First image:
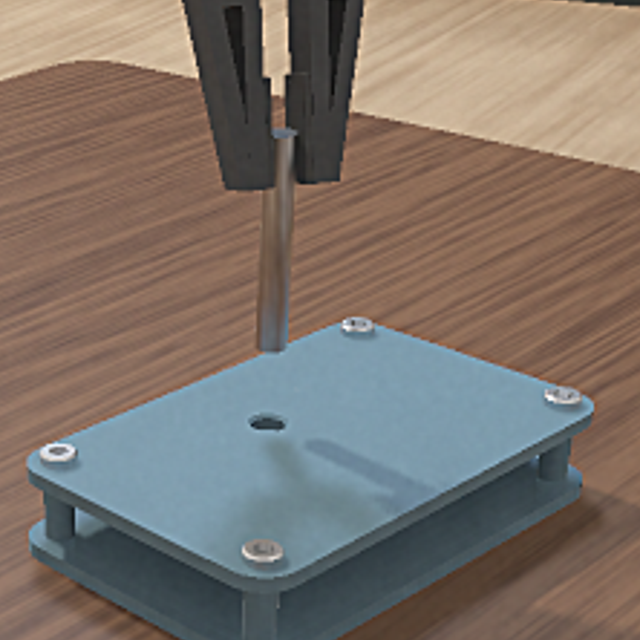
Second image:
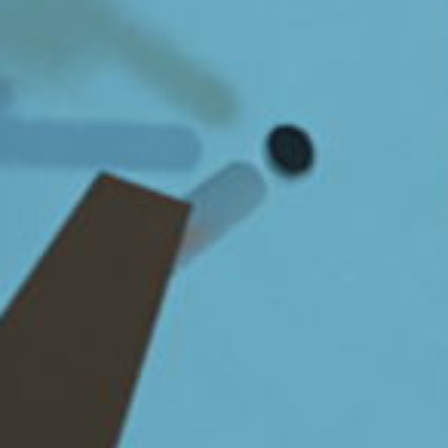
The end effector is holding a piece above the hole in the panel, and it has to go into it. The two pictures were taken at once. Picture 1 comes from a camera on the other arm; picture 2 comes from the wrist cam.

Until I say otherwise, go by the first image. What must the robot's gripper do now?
It's lined up and straight, so slide it straight in.
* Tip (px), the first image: (271, 346)
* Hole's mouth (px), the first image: (268, 422)
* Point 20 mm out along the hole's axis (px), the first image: (274, 308)
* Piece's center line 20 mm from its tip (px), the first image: (276, 227)
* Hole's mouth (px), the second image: (285, 152)
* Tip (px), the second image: (240, 187)
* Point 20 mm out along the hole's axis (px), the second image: (214, 208)
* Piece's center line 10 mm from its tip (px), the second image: (202, 217)
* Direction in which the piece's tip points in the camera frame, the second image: [0.23, -0.15, 0.96]
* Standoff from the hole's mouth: 0.0135 m
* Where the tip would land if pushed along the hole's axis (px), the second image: (286, 151)
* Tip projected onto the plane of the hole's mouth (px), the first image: (267, 422)
